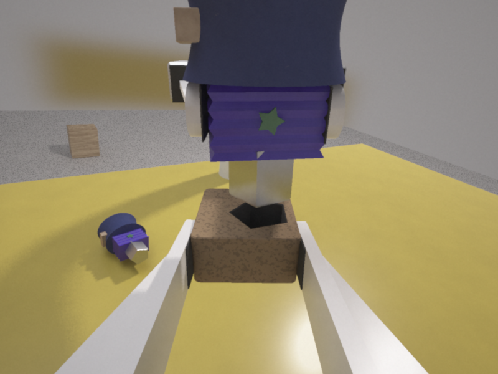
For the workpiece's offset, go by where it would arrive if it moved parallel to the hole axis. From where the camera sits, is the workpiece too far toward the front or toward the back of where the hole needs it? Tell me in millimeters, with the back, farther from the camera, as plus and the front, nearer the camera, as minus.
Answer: -12 mm
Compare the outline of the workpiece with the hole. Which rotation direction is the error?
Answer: Counterclockwise
